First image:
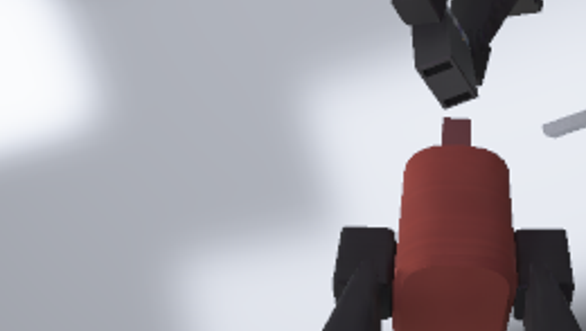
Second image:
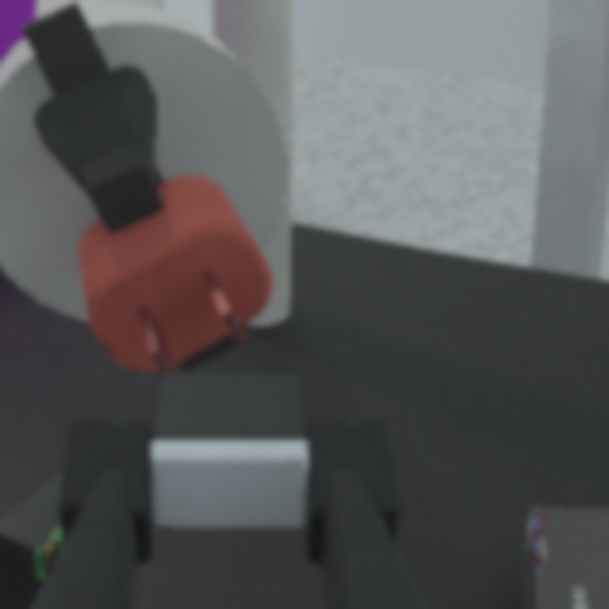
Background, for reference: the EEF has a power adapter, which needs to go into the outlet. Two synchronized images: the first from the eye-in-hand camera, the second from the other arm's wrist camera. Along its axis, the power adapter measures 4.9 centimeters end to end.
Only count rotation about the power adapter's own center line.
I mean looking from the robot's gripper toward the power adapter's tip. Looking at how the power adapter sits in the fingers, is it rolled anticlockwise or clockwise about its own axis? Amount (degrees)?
4 deg clockwise
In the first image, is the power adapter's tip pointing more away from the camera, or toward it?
away
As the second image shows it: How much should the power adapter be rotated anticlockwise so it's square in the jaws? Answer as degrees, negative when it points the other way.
-4
